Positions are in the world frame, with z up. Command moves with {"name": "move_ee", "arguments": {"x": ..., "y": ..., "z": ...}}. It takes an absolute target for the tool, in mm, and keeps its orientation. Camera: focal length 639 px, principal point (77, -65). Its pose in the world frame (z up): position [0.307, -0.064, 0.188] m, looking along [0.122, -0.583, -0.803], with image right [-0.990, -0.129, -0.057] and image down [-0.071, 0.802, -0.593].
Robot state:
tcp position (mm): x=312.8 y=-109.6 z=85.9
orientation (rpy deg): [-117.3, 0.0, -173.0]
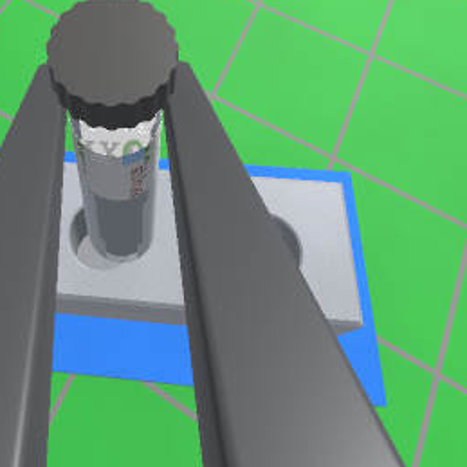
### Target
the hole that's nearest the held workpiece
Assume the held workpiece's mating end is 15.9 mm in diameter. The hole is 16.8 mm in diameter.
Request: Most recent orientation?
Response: [-117.3, 0.0, -173.0]
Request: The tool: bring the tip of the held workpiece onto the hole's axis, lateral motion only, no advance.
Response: {"name": "move_ee", "arguments": {"x": 318.5, "y": -111.7, "z": 85.9}}
